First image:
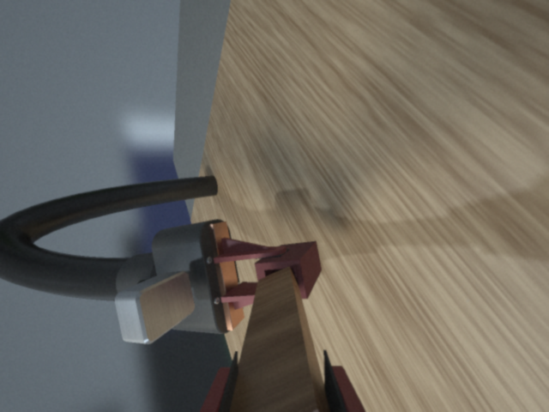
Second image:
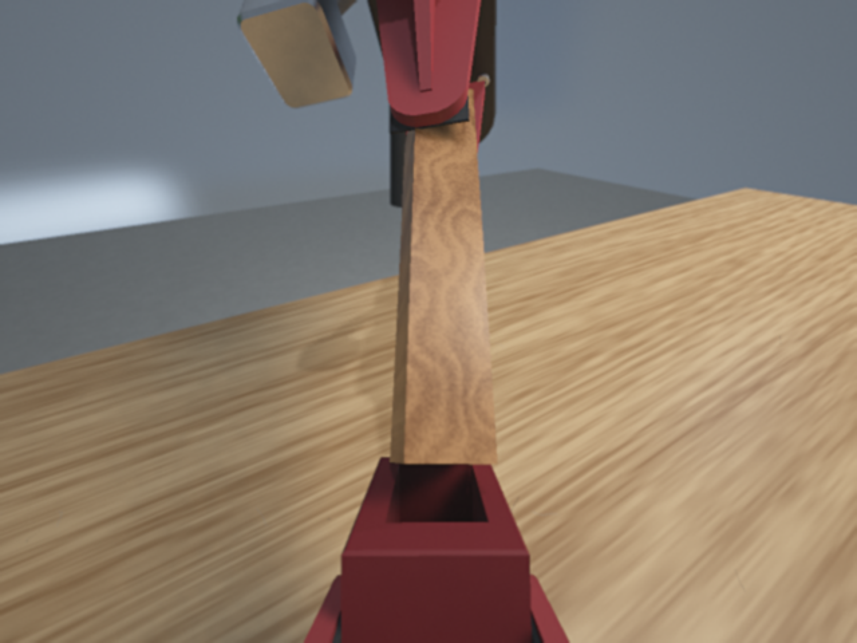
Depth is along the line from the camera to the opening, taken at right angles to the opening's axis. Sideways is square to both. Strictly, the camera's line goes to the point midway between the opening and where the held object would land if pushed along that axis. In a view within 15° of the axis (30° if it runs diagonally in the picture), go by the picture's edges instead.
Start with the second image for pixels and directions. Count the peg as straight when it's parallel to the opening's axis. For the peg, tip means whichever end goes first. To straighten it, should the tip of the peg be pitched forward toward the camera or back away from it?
The tip should be pitched back away from the camera.
